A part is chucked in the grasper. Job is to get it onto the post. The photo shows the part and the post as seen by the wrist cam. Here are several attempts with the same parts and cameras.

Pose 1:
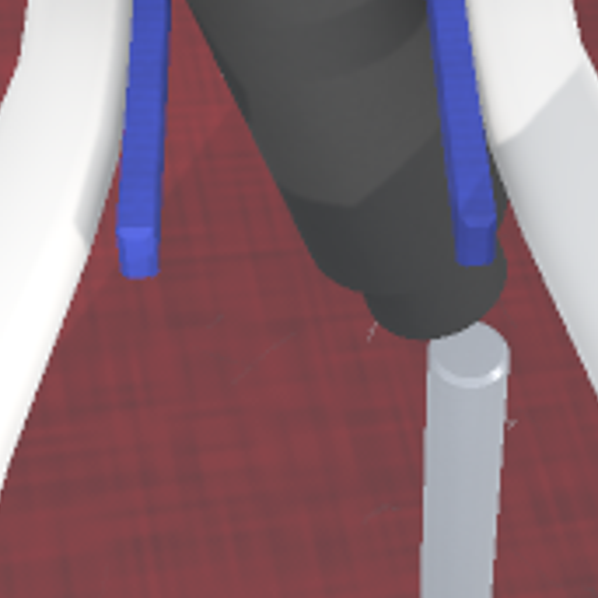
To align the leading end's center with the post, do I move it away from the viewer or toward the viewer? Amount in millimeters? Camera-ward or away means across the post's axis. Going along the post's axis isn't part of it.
1.2 mm toward
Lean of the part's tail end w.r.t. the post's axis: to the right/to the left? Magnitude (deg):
17° left
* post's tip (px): (468, 349)

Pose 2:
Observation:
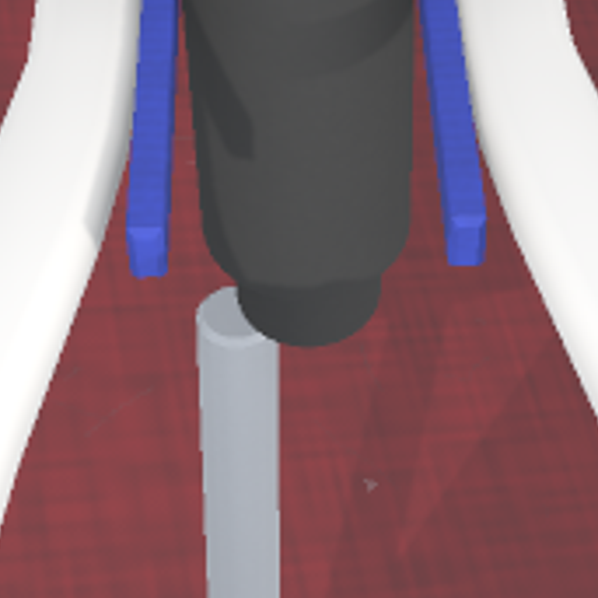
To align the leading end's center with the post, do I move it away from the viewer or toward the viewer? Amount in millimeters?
0.4 mm toward
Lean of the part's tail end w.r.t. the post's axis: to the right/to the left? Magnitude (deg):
2° left
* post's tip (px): (237, 311)

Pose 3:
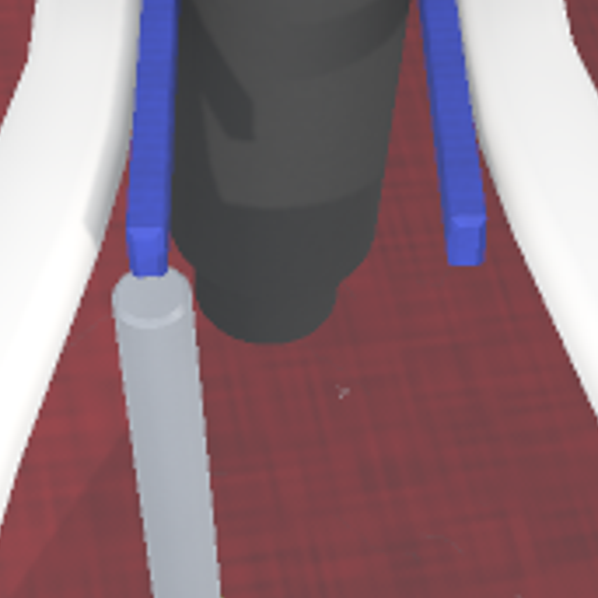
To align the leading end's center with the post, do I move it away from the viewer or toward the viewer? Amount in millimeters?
3.6 mm away
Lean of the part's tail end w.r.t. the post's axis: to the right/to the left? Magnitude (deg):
6° right
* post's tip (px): (151, 292)

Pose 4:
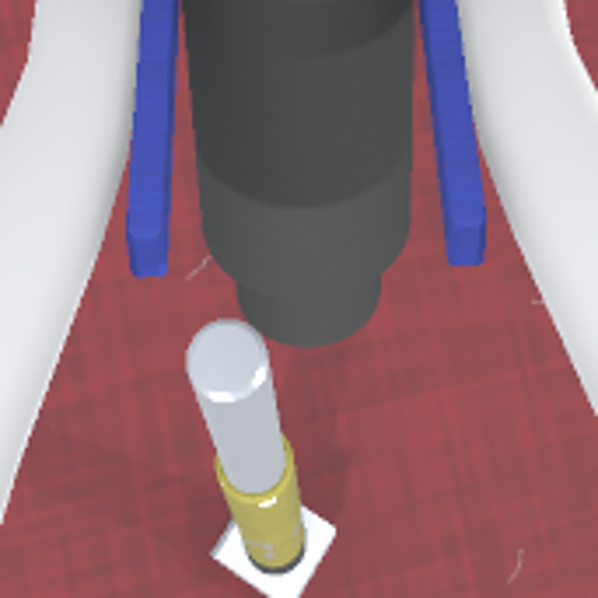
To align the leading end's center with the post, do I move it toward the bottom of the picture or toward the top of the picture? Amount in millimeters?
5.1 mm down
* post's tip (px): (226, 358)

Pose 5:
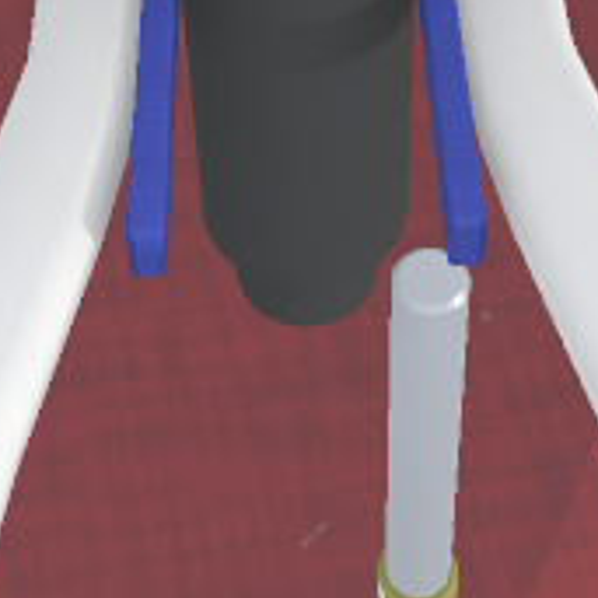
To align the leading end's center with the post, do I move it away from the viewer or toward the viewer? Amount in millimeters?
1.8 mm away
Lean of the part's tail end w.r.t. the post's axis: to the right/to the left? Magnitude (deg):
0°
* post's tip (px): (430, 277)

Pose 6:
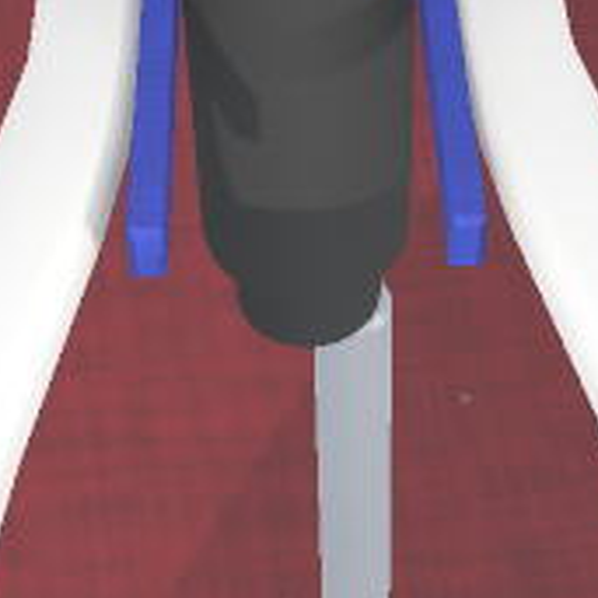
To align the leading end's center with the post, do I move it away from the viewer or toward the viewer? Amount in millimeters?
2.1 mm away
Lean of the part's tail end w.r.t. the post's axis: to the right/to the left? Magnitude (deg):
0°
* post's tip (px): (352, 298)

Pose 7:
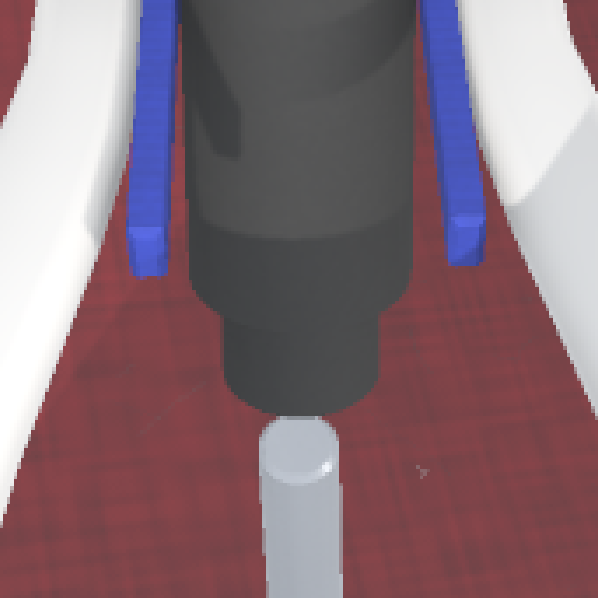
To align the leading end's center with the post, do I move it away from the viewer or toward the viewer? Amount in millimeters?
3.4 mm away
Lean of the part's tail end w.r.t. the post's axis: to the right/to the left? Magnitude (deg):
2° right
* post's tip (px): (298, 444)

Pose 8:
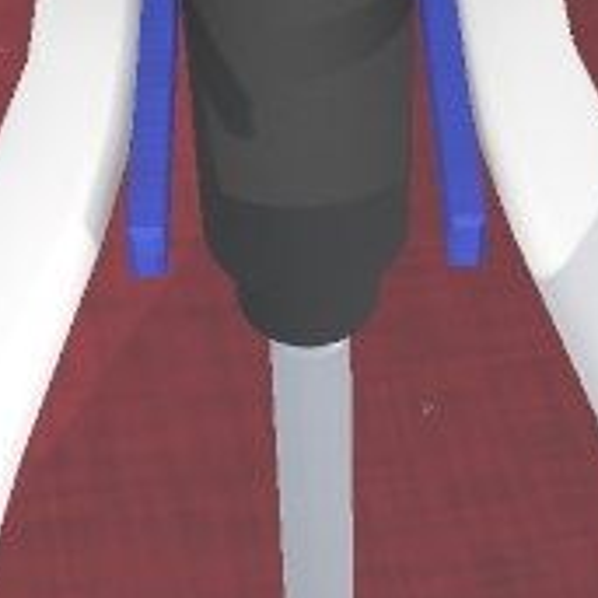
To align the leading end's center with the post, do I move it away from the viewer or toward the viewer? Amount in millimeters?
0.0 mm
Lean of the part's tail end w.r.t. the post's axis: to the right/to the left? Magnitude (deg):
0°
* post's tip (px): (309, 321)
